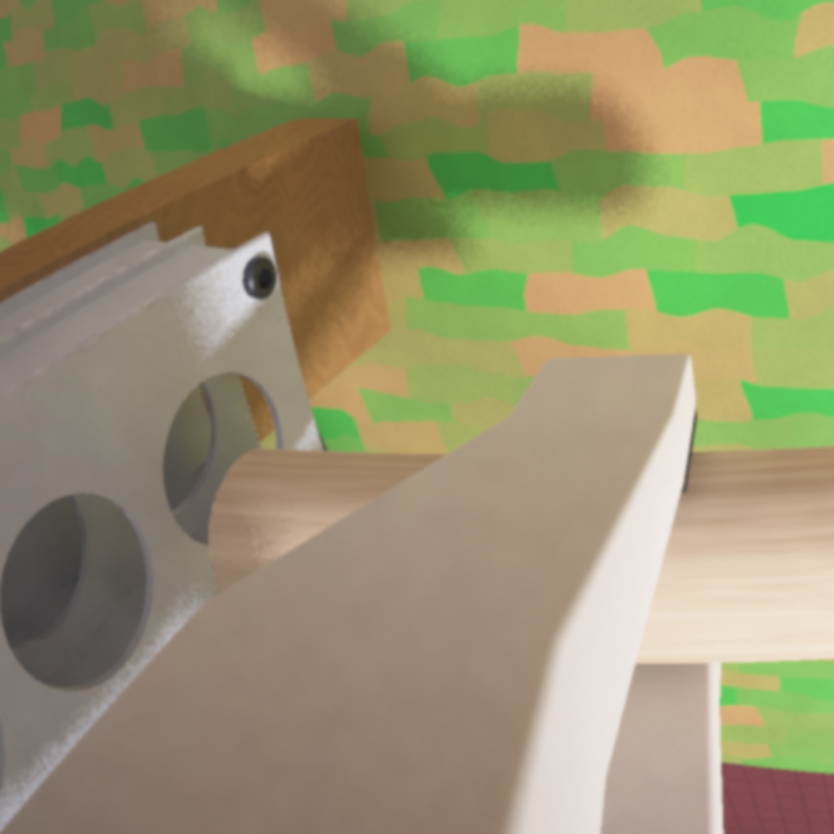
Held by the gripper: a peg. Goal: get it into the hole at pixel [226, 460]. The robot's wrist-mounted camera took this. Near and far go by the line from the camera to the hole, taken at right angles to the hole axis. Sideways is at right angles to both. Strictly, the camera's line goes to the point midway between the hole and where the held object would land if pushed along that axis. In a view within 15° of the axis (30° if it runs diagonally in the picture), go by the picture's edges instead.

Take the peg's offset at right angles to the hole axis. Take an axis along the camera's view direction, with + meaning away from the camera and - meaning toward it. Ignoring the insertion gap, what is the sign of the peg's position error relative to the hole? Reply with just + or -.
-
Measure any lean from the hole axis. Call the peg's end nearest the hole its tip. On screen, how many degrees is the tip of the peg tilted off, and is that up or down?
10°, down
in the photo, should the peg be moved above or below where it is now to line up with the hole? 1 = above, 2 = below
1
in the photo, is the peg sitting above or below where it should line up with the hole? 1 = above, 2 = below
2
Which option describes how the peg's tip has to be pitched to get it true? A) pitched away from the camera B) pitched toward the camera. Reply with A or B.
A
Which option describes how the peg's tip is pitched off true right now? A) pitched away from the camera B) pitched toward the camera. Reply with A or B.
B
